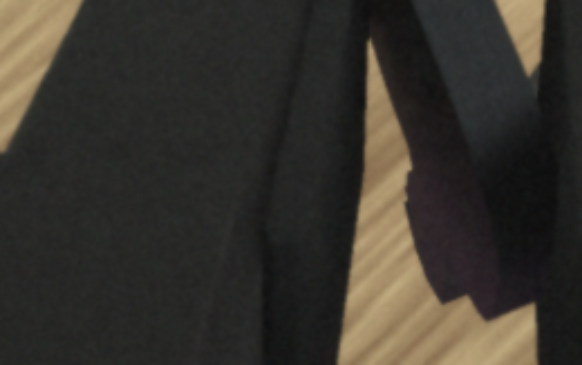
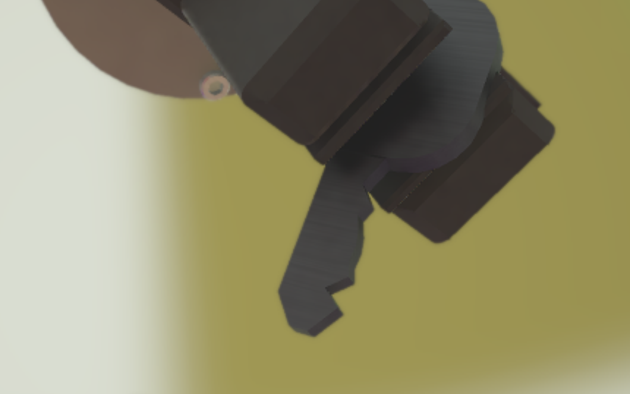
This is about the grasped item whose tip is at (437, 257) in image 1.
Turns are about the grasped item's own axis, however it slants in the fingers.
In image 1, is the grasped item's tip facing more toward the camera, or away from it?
away

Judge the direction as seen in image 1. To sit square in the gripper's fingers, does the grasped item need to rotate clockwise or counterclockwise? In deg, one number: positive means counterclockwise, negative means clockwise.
-24

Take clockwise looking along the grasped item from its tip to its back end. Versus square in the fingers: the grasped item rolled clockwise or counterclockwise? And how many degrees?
24° clockwise

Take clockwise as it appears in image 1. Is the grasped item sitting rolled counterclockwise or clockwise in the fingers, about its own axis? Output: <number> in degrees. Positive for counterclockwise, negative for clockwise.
24

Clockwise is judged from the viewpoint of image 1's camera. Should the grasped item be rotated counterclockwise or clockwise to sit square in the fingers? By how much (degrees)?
24° clockwise
